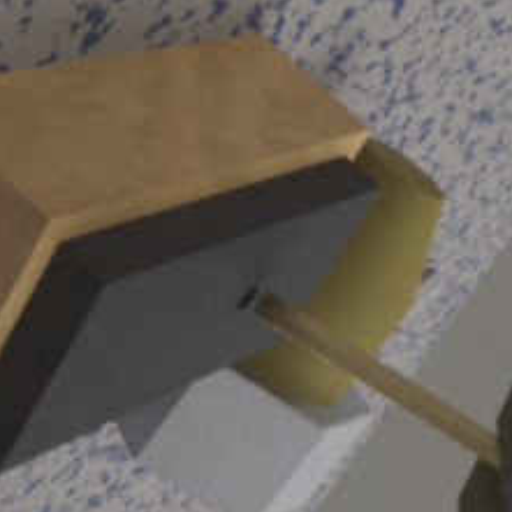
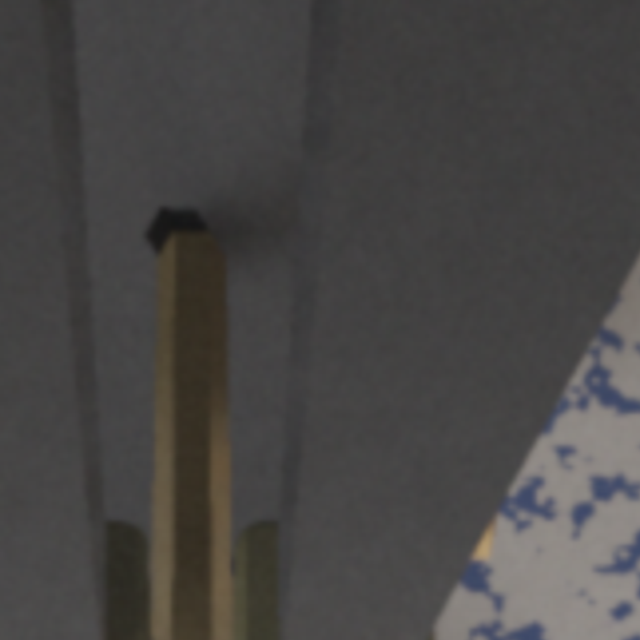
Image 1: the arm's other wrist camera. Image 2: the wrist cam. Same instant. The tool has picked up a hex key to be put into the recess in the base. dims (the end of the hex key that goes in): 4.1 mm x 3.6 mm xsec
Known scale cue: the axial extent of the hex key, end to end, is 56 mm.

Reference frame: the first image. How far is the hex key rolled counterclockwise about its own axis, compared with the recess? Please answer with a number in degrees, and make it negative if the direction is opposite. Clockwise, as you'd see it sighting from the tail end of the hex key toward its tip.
-2
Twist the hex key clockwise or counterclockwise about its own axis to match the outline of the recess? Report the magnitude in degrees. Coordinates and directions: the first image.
Counterclockwise, 2°
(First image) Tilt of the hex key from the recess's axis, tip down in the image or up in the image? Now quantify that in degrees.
Down, 9°
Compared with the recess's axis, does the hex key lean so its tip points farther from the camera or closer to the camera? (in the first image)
Farther
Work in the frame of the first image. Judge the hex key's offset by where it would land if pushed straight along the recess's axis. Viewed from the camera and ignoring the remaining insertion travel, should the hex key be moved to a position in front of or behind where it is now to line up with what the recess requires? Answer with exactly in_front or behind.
behind
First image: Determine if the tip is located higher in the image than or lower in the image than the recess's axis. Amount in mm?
Higher, 1 mm
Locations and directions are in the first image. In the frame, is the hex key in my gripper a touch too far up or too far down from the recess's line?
up
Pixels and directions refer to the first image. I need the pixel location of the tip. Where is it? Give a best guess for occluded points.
[262, 303]
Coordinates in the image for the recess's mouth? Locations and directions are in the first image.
[247, 299]
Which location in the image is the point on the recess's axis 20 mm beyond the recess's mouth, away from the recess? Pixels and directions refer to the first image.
[355, 397]
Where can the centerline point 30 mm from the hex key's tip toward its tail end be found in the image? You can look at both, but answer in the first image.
[445, 419]
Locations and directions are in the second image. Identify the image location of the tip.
[192, 256]
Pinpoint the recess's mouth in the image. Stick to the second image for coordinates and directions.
[180, 237]
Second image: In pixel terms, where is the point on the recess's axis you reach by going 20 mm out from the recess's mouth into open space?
[109, 435]
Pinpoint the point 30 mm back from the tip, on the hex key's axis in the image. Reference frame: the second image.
[192, 573]
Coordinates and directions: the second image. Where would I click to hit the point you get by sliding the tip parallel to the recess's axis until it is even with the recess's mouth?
[198, 237]
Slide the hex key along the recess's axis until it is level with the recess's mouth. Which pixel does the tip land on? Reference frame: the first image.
[251, 293]
